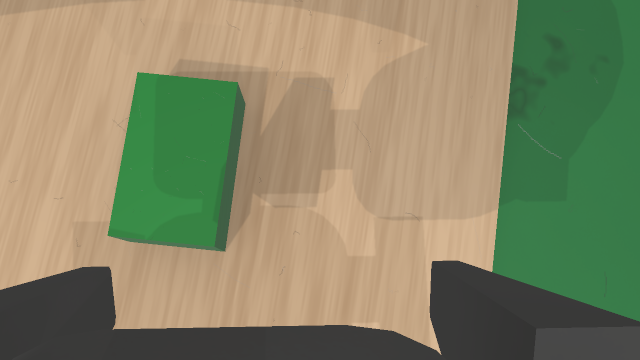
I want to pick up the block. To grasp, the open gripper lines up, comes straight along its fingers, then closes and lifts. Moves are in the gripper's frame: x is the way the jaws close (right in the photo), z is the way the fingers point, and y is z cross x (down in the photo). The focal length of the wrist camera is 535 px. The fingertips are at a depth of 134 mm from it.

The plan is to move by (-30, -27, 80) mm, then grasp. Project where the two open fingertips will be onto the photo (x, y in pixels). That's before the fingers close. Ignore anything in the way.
(103, 138) and (310, 136)

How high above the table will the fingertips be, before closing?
15 mm

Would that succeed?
Yes

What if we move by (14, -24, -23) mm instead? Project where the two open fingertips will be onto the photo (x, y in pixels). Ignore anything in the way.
(129, 231) and (528, 225)

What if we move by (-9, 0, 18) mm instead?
(101, 267) and (383, 262)

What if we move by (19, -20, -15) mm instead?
(170, 236) and (538, 230)

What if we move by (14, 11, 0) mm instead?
(173, 334) and (483, 328)

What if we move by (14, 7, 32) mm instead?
(196, 268) and (451, 263)

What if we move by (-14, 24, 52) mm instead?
(131, 292) and (355, 288)
